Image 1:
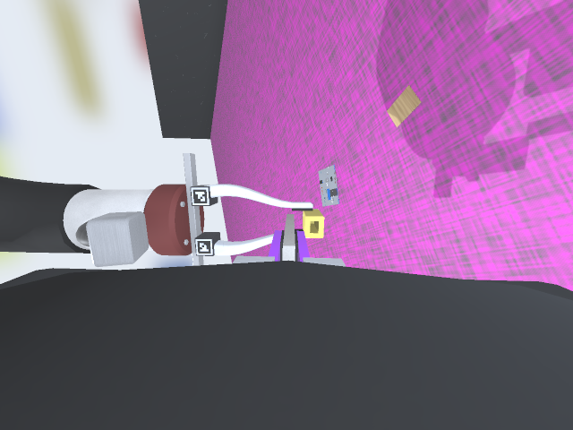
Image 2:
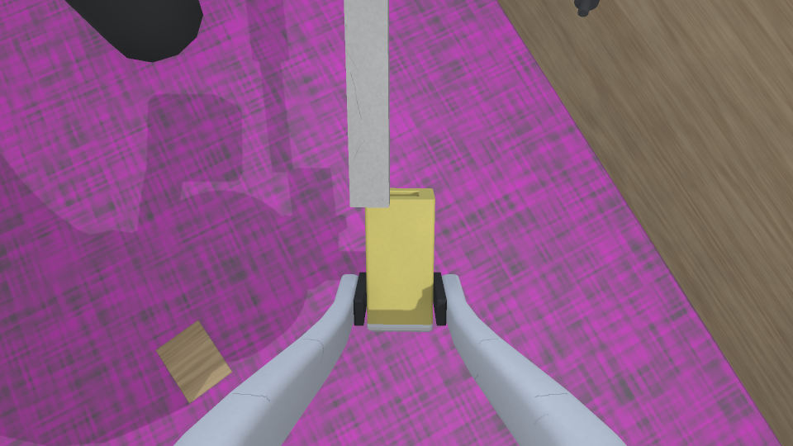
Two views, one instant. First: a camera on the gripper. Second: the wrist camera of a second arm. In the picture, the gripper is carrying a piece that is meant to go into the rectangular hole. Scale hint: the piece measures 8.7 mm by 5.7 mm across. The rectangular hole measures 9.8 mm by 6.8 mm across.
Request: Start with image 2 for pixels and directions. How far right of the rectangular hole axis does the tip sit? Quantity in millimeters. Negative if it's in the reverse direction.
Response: -7.4
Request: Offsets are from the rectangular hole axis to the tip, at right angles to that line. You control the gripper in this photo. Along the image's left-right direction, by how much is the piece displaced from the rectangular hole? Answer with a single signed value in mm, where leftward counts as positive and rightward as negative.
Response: +7.4 mm
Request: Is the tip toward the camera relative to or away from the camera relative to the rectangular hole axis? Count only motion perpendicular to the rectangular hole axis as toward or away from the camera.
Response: toward
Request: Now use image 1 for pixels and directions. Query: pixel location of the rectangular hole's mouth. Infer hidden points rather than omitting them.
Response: (314, 227)
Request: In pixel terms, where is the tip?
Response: (290, 219)
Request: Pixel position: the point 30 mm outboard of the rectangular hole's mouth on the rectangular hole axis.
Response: (319, 238)
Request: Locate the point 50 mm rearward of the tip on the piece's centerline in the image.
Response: (289, 237)
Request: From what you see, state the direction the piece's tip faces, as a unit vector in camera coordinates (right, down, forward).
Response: [0.04, -0.20, 0.98]
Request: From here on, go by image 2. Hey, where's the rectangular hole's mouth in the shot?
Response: (400, 193)
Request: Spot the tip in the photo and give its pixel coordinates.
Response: (370, 204)
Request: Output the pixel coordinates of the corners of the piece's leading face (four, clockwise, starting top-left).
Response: (353, 201), (390, 201), (389, 207), (350, 207)
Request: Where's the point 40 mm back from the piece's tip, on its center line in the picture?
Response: (367, 13)
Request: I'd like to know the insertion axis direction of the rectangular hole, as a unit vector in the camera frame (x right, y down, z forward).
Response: [0.00, 0.96, 0.27]
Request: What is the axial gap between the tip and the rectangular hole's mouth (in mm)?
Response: 1.4 mm
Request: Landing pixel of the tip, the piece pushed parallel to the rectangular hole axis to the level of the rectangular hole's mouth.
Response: (370, 210)
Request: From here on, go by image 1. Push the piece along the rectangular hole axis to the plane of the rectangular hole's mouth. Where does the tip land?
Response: (290, 219)
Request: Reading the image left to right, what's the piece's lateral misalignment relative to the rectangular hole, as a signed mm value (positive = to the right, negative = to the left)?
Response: -19.5 mm
